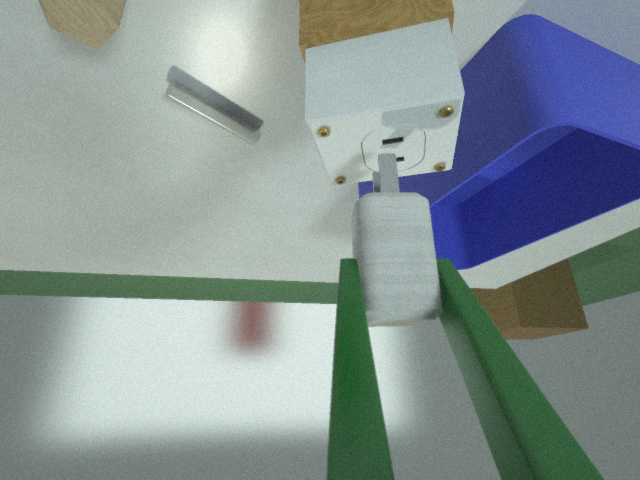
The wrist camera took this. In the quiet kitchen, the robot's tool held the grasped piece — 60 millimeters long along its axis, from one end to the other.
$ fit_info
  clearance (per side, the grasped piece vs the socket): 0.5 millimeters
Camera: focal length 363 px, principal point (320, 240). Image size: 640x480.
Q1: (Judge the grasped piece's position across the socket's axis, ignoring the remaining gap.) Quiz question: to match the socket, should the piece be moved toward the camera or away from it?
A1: Away from it

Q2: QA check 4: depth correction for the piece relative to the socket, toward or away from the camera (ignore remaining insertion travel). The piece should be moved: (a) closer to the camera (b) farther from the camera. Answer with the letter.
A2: b

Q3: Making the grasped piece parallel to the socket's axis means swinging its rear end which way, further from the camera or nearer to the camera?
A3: nearer

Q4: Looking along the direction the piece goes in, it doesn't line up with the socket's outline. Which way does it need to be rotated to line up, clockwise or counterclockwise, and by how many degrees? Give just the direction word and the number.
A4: counterclockwise 14.7

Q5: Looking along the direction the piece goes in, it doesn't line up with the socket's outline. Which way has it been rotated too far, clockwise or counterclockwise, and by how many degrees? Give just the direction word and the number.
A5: clockwise 14.7

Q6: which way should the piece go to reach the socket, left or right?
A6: right

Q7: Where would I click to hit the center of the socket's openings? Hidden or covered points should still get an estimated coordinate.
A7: (393, 150)

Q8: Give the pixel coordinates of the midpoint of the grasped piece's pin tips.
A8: (383, 163)

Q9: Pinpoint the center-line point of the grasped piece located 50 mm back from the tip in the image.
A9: (394, 293)

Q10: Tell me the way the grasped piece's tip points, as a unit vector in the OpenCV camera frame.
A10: [-0.02, -0.94, 0.33]

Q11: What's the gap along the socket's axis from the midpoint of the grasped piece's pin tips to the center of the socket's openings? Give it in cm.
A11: 0.73 cm

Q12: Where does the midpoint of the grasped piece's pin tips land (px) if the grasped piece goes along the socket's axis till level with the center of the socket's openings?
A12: (381, 147)

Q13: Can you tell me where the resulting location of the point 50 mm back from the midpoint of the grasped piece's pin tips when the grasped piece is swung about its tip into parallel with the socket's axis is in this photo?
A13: (395, 291)
